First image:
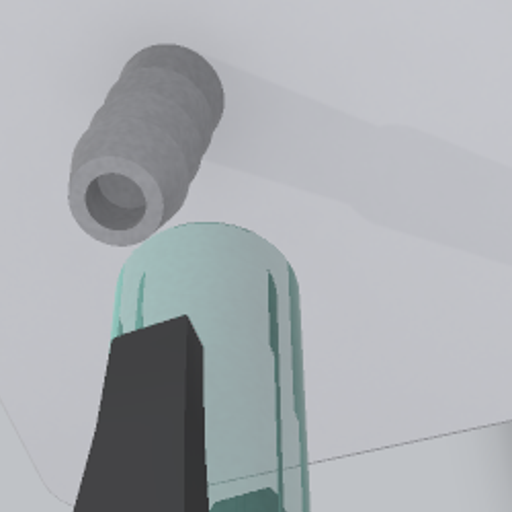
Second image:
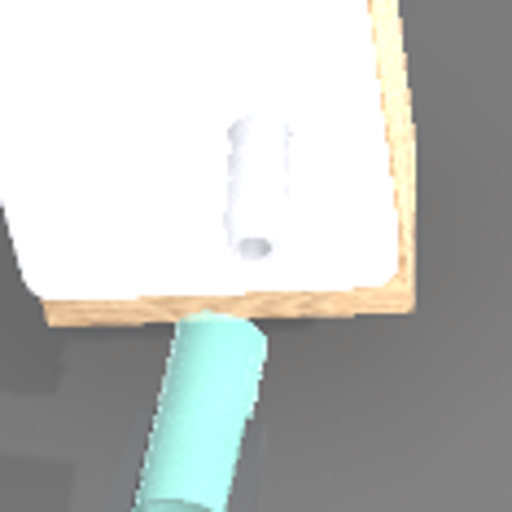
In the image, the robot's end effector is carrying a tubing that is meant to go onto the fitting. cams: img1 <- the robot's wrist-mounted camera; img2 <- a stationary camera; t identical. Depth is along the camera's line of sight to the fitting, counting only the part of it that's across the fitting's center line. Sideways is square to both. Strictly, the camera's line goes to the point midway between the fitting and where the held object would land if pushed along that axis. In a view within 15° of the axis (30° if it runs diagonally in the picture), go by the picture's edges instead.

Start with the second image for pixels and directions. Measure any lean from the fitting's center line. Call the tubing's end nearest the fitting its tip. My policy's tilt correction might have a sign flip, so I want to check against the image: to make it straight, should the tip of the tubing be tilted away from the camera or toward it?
The tip should be tilted away from the camera.
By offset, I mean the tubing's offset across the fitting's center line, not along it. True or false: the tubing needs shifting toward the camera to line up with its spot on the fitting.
True
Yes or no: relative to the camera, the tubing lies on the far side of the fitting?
Yes
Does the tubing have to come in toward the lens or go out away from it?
in
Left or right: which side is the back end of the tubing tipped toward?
Left
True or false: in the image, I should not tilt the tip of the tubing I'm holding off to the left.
False
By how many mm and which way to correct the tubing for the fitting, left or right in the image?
5.0 mm right
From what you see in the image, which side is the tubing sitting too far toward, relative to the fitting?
The left
